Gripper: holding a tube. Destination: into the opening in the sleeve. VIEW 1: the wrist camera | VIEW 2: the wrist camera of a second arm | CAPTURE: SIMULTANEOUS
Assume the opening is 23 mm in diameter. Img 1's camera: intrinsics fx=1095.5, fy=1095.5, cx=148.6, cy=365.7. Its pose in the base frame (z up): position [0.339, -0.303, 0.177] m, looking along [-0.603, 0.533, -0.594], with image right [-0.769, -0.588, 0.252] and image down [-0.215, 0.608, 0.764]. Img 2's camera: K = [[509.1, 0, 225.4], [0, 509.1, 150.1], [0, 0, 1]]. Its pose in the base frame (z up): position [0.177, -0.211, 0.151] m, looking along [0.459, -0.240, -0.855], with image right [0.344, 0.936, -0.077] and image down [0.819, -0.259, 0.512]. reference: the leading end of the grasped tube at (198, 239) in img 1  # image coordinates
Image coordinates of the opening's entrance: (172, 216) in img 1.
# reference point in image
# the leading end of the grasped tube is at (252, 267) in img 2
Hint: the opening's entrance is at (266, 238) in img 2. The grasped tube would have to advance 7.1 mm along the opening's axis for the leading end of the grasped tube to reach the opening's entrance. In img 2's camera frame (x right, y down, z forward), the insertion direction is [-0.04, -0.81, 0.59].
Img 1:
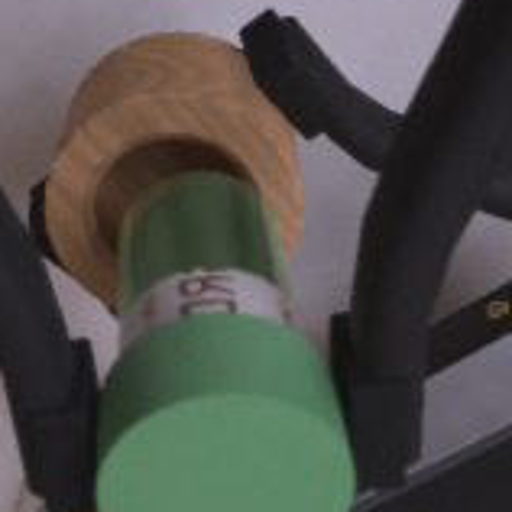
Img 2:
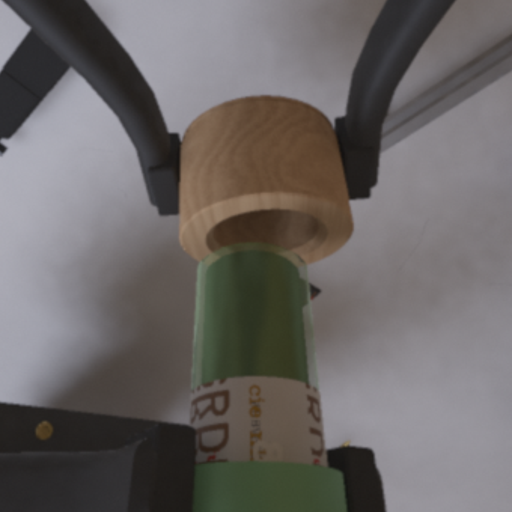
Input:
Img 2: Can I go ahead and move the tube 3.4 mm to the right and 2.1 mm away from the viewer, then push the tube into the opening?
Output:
Not yet. Tilt the tube's tail end 2° to the right and 4° away from the viewer, pivoting on its tip. Then make that move, and push it straight in.
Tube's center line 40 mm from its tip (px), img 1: (218, 430)
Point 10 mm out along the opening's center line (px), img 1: (168, 251)
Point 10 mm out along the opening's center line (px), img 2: (270, 283)
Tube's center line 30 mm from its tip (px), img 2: (256, 432)
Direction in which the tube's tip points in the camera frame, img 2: [0.01, -0.76, 0.64]
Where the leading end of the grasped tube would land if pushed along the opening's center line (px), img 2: (249, 235)
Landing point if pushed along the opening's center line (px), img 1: (200, 214)
